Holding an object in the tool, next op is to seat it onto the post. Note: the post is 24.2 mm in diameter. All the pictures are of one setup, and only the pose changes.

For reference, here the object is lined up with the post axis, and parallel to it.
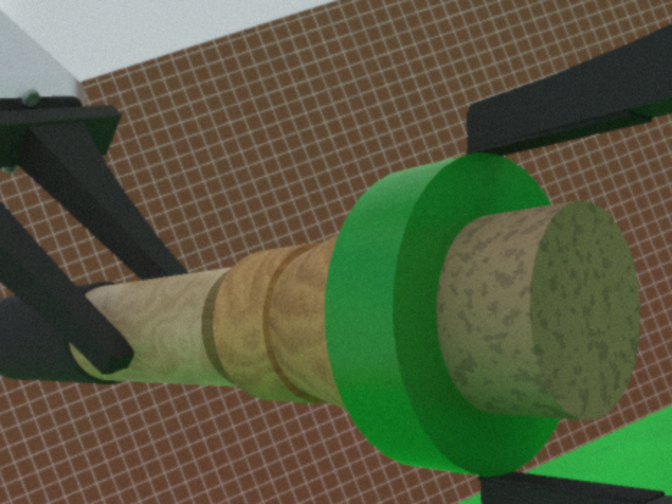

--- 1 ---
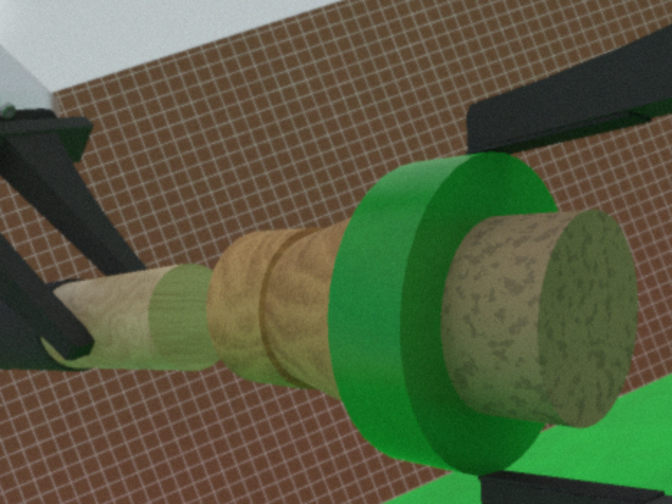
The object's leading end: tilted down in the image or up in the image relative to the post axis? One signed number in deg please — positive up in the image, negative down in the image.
5
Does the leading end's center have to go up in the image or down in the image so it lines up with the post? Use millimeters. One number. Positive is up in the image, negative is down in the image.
-1
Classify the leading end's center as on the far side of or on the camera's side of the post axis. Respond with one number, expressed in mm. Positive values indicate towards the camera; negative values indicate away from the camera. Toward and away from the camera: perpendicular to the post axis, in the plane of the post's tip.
5
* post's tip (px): (193, 317)

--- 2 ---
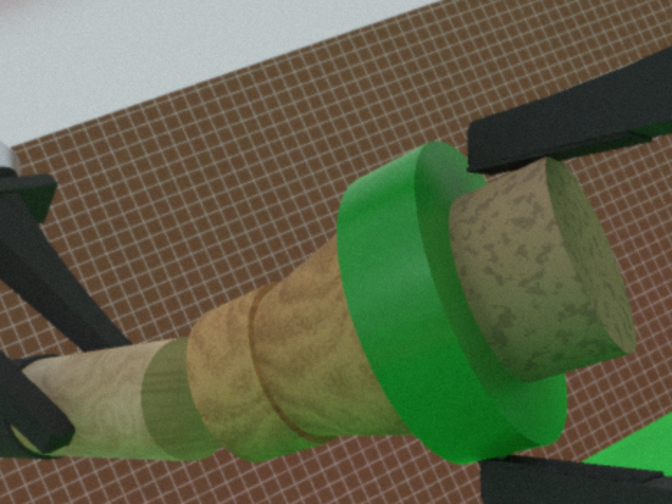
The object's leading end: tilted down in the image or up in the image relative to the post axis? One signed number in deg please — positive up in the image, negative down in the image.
-13
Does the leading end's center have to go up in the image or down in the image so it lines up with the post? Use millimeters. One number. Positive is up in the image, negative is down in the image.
-2
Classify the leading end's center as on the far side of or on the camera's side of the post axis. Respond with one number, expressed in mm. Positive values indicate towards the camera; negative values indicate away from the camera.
0
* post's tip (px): (191, 398)
